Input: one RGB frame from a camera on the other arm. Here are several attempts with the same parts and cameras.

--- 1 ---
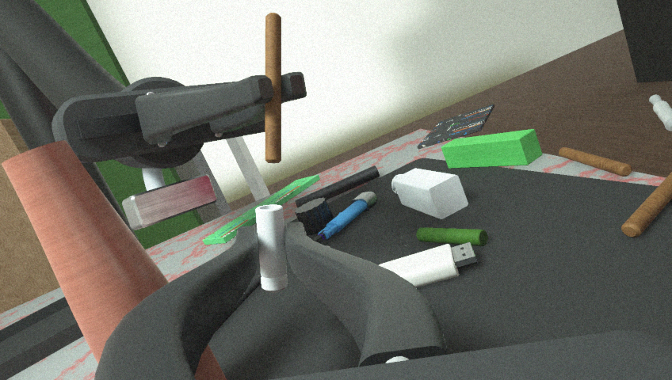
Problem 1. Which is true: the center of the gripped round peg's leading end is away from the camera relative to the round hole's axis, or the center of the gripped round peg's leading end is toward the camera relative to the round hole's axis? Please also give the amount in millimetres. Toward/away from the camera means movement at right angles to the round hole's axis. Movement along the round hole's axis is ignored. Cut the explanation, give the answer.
Away, 1.4 mm
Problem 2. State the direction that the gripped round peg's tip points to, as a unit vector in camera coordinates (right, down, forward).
[0.00, 1.00, -0.03]
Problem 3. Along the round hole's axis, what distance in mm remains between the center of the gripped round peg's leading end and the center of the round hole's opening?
16.9 mm

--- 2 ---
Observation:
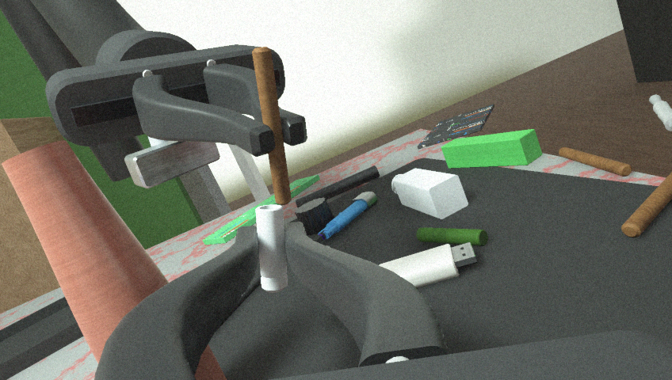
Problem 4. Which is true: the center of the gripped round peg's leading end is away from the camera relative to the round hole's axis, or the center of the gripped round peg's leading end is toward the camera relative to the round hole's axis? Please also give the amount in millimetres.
Away, 0.1 mm
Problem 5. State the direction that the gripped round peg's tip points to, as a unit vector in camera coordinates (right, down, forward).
[0.08, 0.90, 0.43]
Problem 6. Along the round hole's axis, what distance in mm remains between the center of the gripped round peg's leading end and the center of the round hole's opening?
1.4 mm

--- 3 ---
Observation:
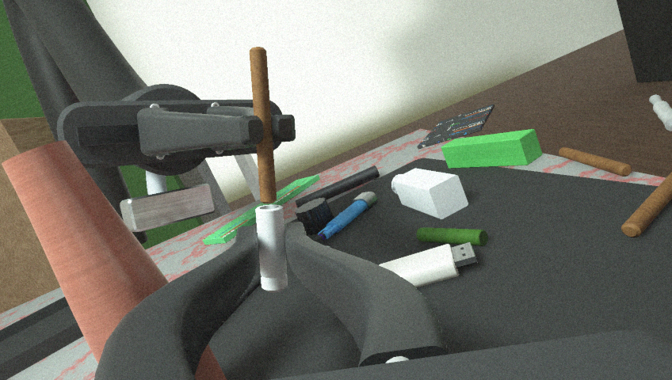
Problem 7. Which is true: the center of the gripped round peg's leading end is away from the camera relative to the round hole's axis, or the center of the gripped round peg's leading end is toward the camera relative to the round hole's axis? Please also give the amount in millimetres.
0.0 mm
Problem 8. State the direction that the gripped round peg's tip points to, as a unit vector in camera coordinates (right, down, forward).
[0.05, 0.99, 0.16]
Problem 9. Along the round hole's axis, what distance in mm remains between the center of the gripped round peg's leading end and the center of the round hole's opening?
1.8 mm

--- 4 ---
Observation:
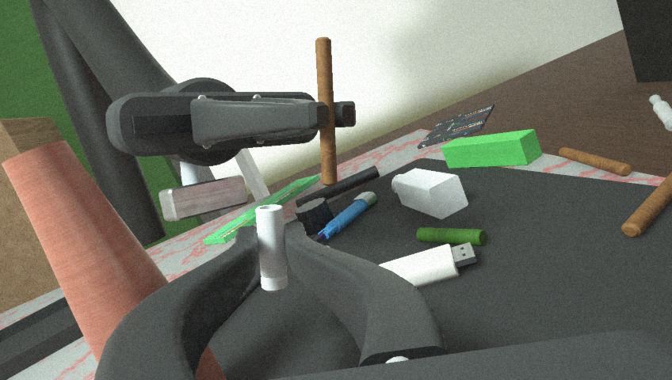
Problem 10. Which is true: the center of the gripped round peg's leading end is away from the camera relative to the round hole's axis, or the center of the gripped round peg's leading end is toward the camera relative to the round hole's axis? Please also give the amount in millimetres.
Away, 7.9 mm
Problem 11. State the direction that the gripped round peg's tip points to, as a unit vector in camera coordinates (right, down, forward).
[0.05, 0.99, 0.16]
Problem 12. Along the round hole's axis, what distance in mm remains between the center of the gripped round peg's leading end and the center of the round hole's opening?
5.9 mm

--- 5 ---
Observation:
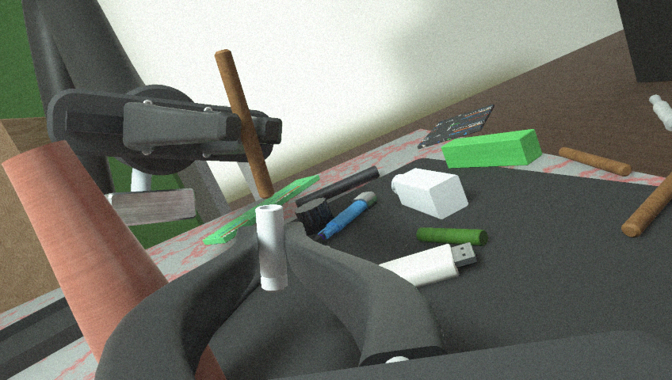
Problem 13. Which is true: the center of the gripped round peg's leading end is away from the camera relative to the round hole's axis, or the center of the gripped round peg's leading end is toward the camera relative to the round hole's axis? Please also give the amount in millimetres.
Away, 6.4 mm
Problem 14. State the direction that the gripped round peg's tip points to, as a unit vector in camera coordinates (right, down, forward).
[0.25, 0.92, 0.29]
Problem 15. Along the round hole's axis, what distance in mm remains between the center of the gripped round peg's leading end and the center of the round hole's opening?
3.0 mm

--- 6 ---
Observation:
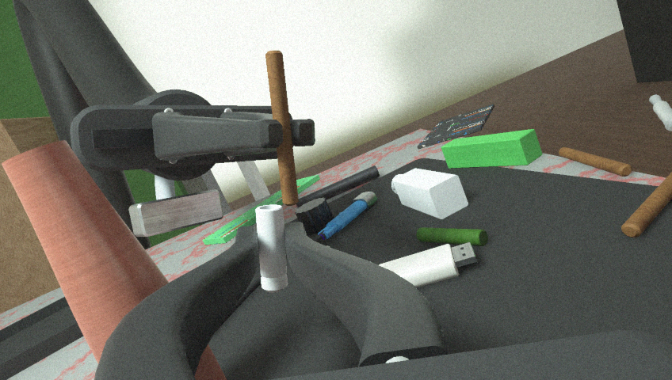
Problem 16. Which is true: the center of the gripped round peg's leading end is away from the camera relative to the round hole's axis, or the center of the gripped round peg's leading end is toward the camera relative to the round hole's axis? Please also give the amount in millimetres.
Away, 1.2 mm
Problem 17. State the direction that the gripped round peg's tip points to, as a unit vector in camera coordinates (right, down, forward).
[0.09, 0.97, 0.23]
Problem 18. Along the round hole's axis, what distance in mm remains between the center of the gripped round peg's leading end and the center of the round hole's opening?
0.3 mm

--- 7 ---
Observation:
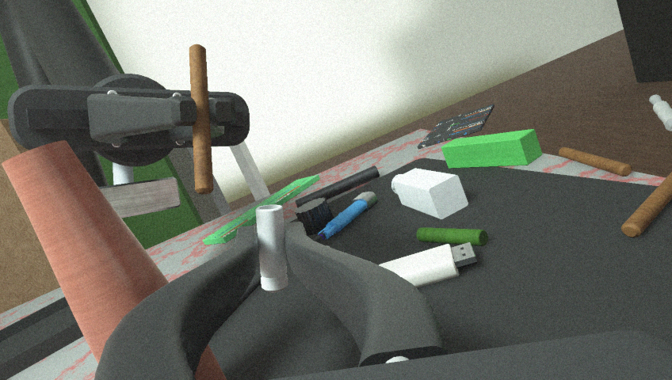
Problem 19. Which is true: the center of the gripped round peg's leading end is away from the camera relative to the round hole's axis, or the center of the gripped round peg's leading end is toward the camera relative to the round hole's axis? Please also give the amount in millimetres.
Toward, 8.1 mm
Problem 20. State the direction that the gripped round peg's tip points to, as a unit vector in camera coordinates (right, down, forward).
[0.12, 0.97, -0.22]
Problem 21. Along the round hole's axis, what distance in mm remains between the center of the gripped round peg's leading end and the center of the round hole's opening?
9.0 mm

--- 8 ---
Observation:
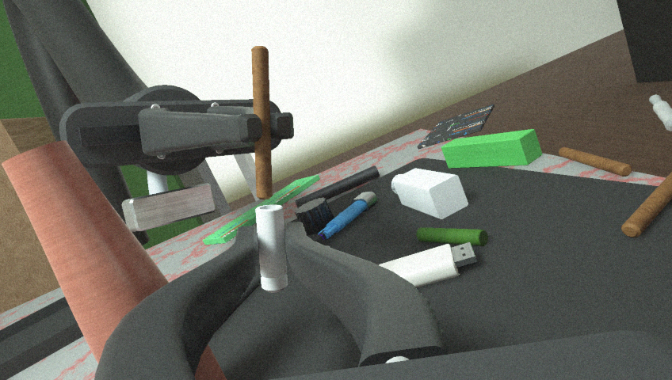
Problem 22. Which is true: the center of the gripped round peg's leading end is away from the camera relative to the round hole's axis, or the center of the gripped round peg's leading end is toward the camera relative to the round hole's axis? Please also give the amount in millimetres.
Away, 4.1 mm
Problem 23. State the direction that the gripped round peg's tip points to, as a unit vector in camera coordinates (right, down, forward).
[0.00, 0.99, 0.17]
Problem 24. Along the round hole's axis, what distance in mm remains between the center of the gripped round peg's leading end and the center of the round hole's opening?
2.8 mm
